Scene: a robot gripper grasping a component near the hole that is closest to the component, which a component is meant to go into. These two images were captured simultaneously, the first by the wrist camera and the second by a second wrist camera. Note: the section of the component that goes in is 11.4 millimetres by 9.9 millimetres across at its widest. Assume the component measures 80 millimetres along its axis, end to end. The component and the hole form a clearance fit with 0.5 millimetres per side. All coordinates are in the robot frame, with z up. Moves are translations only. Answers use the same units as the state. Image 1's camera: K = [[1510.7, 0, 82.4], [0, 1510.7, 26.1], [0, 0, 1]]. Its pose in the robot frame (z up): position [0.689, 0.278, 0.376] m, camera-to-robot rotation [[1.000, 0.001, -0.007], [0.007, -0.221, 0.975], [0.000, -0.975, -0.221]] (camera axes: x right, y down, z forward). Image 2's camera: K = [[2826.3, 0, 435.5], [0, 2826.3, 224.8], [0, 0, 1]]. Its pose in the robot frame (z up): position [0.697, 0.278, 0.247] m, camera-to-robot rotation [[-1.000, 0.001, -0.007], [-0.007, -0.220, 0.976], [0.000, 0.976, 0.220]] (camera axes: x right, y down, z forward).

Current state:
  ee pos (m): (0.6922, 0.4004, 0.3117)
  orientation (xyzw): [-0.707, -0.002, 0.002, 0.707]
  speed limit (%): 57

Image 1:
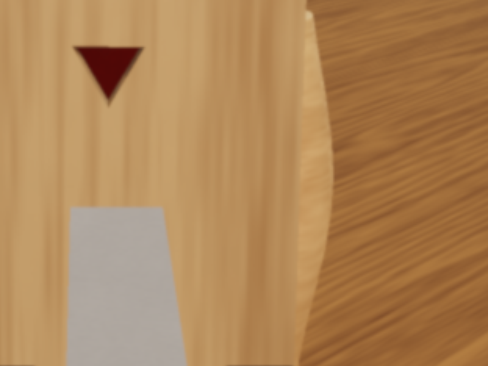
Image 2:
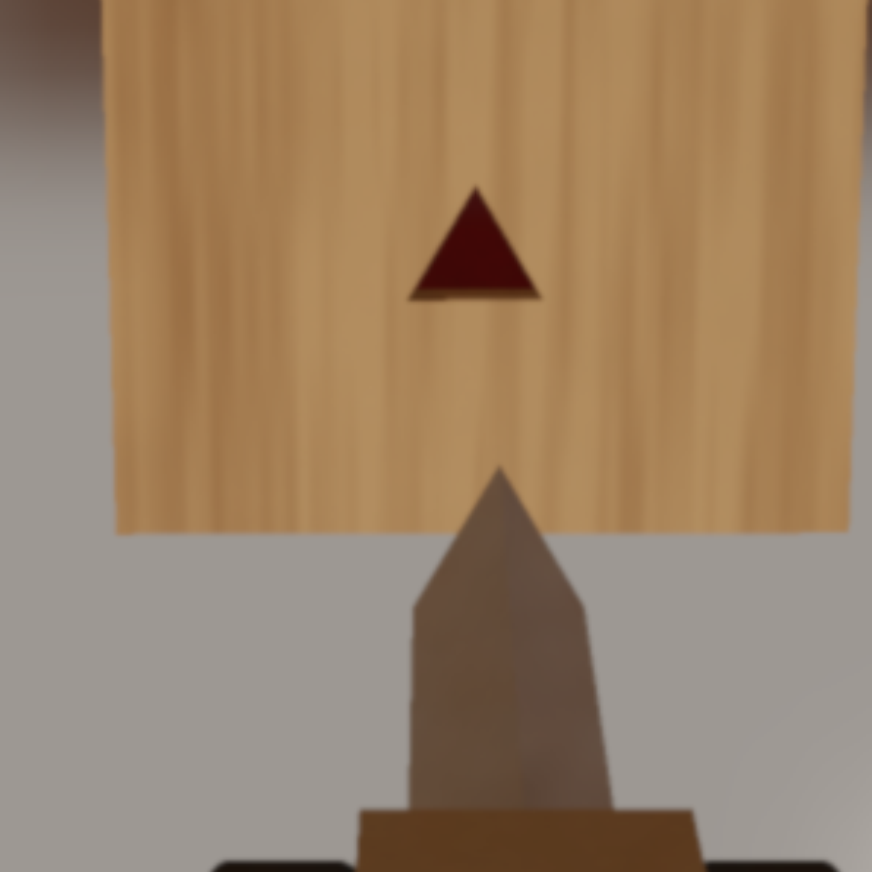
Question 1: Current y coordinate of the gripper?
0.4004 m

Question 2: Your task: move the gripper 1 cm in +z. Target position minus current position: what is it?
(0.0000, 0.0000, 0.0100)

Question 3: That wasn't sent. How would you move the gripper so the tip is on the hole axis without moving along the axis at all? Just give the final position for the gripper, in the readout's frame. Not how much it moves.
(0.6920, 0.4004, 0.3115)
